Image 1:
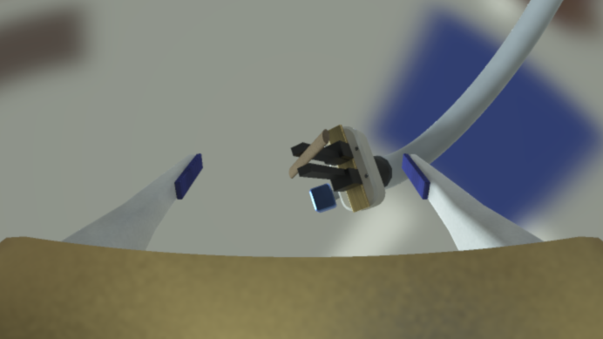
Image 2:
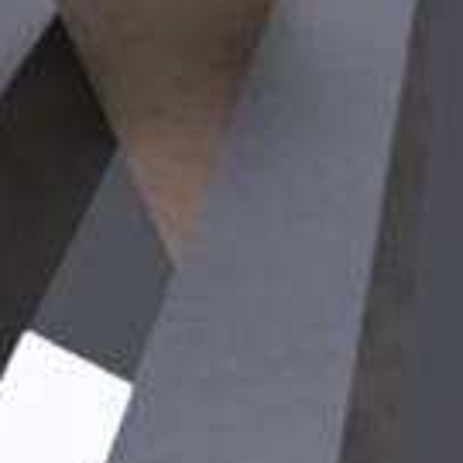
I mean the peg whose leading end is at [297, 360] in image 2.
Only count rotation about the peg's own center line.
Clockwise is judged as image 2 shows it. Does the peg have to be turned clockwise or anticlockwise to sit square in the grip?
Clockwise
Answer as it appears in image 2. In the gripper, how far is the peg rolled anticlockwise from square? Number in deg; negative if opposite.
17
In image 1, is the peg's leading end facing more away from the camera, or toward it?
Toward
